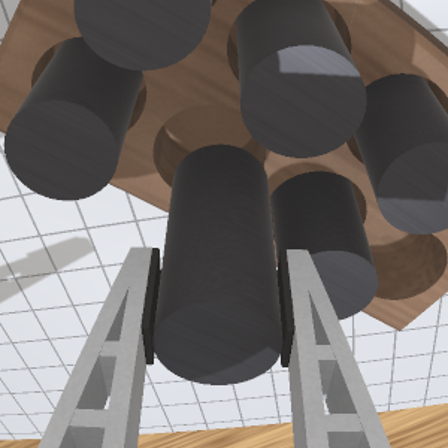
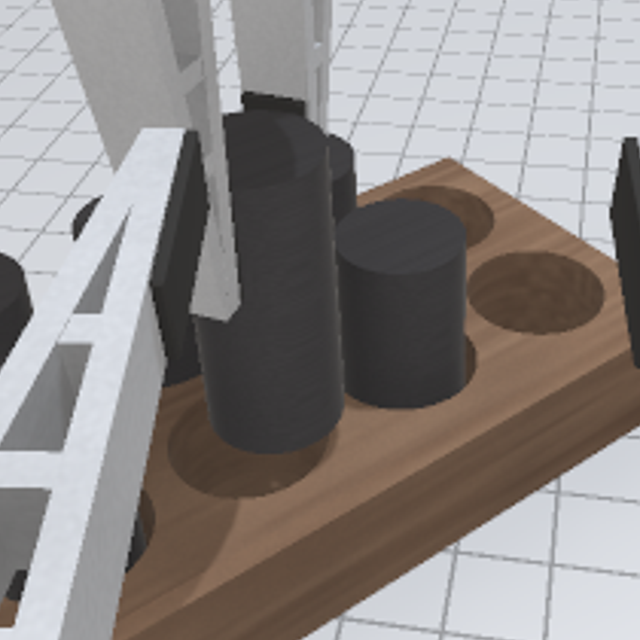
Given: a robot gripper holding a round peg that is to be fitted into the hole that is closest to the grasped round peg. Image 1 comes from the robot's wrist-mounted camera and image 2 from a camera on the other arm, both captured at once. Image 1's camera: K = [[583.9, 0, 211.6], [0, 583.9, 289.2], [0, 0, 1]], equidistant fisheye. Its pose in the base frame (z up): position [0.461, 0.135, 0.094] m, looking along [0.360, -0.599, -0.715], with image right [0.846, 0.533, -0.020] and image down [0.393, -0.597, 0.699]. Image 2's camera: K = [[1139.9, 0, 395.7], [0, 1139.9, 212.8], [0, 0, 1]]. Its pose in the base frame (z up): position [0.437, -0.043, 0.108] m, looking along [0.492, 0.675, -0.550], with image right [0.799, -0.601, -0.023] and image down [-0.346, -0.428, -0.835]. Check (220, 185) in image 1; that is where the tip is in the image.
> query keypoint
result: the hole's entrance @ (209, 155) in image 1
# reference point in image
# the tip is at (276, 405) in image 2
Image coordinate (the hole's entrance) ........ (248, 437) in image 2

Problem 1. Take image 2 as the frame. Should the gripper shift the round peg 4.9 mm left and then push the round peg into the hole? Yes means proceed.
Yes. It's already straight, so go ahead.
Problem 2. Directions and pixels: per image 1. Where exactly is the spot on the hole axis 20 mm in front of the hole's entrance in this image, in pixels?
(206, 208)
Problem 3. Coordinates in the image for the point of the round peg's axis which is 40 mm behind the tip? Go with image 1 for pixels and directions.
(218, 320)
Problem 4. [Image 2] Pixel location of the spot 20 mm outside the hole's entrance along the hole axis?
(235, 338)
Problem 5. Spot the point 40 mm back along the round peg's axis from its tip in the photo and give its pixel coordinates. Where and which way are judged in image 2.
(252, 185)
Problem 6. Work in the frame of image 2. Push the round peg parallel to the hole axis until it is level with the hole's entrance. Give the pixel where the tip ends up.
(279, 433)
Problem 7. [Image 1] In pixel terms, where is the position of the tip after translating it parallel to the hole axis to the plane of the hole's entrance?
(220, 170)
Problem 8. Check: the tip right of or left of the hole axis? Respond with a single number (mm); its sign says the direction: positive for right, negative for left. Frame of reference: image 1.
2.7
